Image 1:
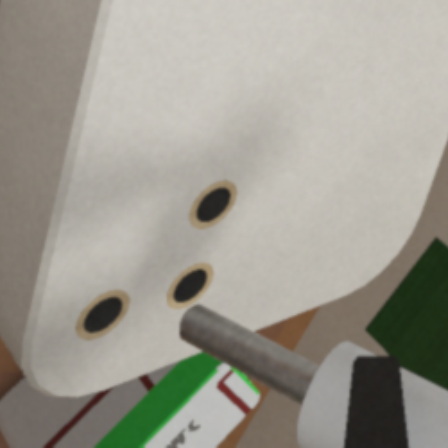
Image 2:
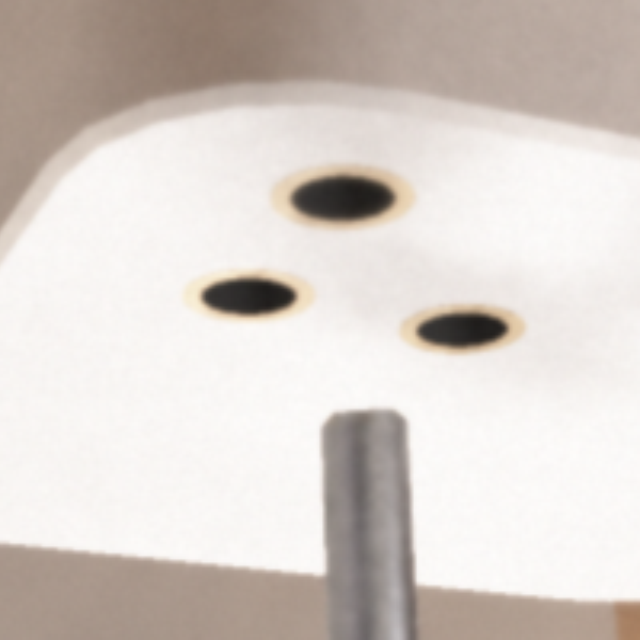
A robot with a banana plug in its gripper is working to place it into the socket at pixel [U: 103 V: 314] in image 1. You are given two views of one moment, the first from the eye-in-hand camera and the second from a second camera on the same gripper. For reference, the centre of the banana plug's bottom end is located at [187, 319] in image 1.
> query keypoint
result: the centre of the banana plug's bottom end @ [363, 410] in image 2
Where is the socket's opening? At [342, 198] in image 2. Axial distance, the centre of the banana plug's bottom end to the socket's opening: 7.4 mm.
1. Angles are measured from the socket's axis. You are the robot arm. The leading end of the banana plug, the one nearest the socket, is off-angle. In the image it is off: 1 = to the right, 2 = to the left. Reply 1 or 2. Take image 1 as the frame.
2
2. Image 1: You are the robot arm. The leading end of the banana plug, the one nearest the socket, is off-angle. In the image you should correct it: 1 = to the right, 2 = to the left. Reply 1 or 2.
1
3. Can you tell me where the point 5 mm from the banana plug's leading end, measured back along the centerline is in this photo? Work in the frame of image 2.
[368, 526]
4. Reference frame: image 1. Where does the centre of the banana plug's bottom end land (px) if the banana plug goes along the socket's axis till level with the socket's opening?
[152, 276]
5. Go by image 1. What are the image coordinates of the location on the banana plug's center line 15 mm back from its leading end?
[302, 381]
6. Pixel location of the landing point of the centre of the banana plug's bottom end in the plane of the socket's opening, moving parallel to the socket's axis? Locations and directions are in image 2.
[363, 257]
